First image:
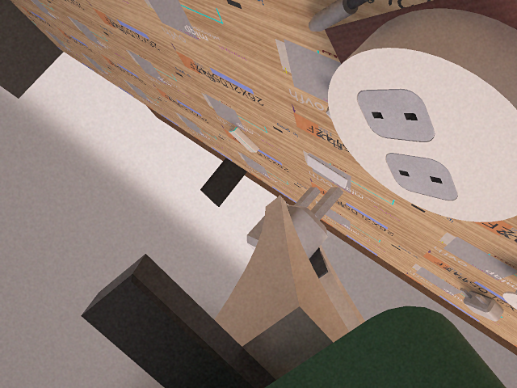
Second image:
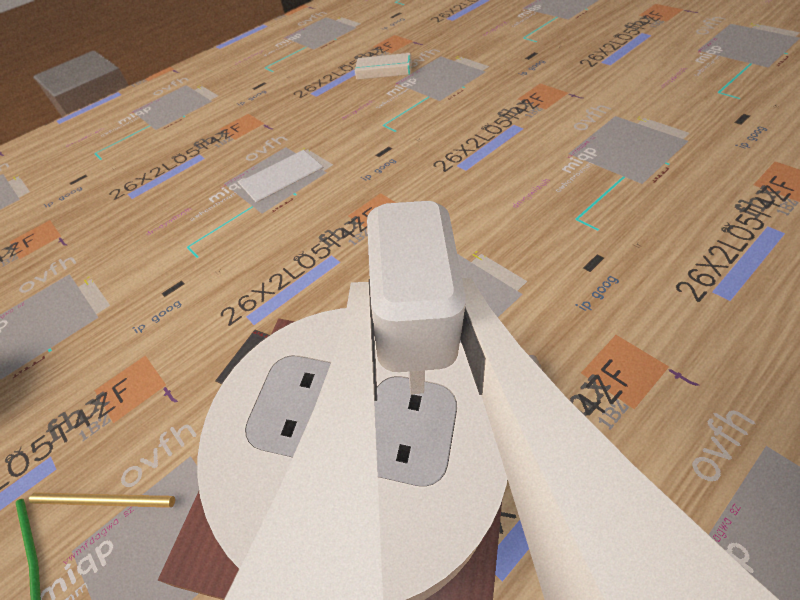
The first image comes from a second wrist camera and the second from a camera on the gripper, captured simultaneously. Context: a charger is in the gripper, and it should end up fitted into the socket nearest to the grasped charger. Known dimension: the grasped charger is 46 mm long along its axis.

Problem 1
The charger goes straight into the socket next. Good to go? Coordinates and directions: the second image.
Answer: No. Turn the charger 17 degrees clockwise, as seen from its rear end. Then guide it straight in.

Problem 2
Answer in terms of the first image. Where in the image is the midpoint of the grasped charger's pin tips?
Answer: (326, 189)

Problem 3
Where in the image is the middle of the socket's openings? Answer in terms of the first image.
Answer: (393, 116)

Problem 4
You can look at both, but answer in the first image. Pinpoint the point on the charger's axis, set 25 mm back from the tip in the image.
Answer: (294, 225)

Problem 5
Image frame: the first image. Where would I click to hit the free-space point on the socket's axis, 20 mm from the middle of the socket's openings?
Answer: (370, 140)

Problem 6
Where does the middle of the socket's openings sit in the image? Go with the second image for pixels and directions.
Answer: (409, 427)

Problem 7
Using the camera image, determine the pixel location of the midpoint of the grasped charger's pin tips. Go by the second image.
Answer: (412, 352)

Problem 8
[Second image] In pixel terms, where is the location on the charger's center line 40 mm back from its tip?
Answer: (413, 265)

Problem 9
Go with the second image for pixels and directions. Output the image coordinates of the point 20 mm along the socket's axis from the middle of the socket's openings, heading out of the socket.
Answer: (410, 405)

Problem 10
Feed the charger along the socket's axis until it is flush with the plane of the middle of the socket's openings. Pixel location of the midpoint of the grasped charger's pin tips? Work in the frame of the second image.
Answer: (409, 427)

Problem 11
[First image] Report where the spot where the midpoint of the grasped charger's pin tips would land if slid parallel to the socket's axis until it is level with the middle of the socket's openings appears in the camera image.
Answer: (393, 115)
